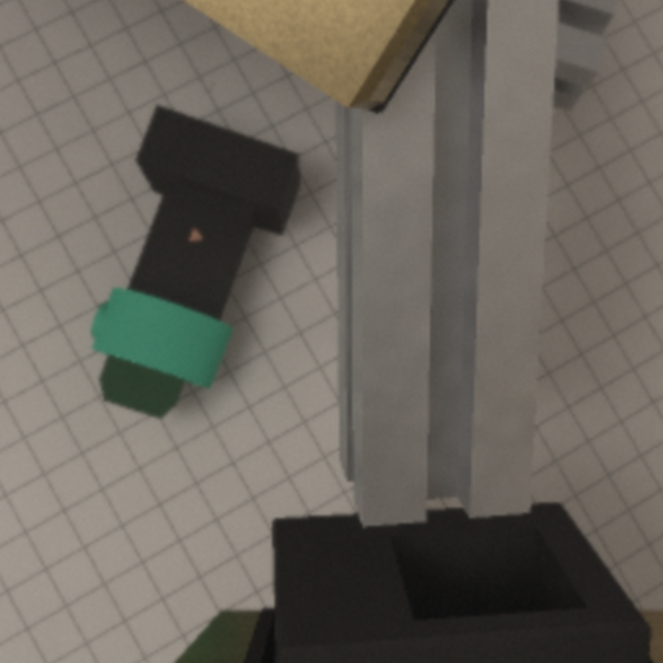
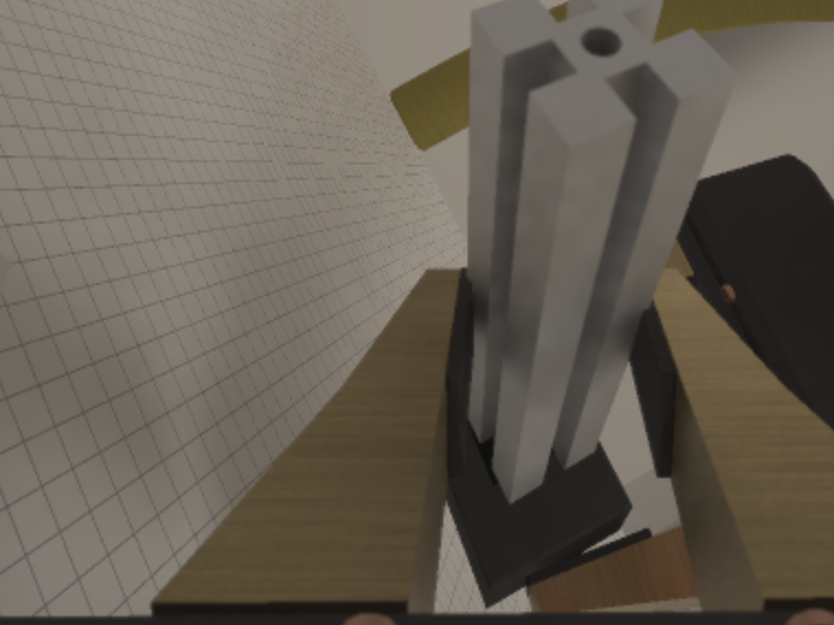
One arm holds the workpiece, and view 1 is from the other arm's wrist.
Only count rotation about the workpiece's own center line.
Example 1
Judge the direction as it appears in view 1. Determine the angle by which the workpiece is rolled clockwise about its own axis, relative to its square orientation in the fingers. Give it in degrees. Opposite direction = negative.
-29

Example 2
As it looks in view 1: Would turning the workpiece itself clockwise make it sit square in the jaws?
Yes

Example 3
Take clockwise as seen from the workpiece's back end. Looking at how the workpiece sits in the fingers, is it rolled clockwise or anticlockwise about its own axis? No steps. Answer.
Anticlockwise
